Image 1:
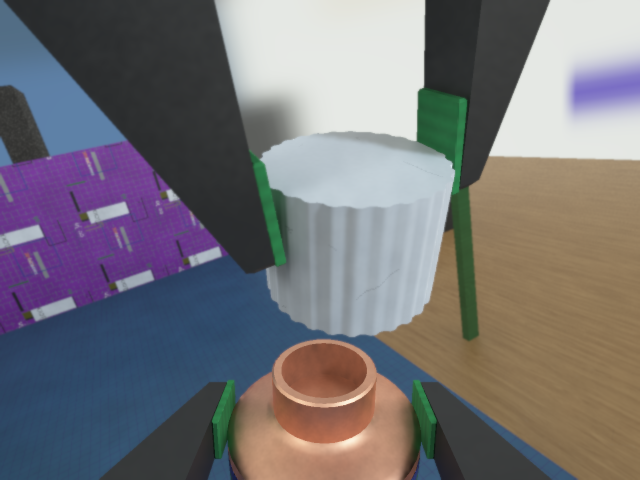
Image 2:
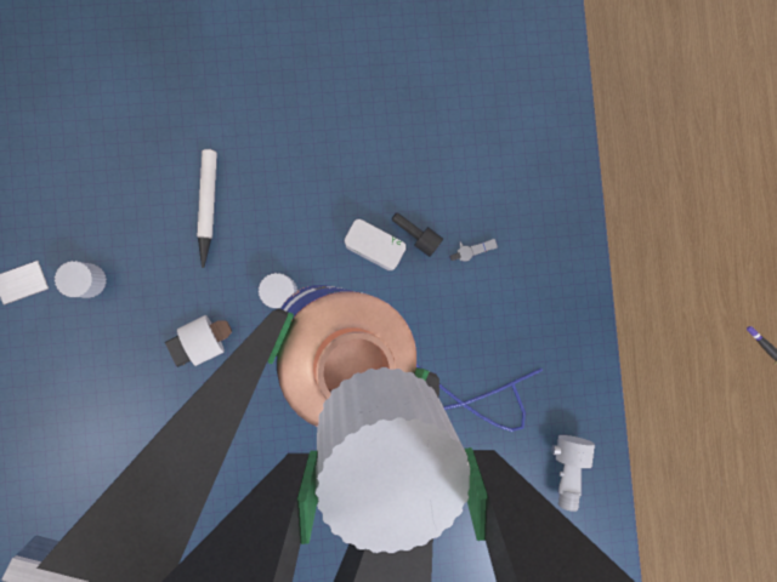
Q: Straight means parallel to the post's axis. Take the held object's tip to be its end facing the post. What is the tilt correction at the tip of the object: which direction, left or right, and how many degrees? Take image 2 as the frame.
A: Left, 5.9°
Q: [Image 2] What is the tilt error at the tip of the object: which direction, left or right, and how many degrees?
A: Right, 5.9°
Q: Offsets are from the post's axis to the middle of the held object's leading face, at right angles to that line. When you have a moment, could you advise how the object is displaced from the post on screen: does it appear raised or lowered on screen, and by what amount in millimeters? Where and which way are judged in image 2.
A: Lowered, 7.5 mm
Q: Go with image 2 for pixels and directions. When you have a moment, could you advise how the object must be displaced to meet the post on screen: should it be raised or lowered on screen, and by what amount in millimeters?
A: Raised, 7.5 mm
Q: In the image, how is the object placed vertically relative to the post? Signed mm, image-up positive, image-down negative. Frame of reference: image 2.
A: -7.5 mm
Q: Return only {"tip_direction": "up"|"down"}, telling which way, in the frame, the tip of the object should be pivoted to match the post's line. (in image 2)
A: {"tip_direction": "down"}
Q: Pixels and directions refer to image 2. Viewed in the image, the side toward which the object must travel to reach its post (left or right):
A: Left
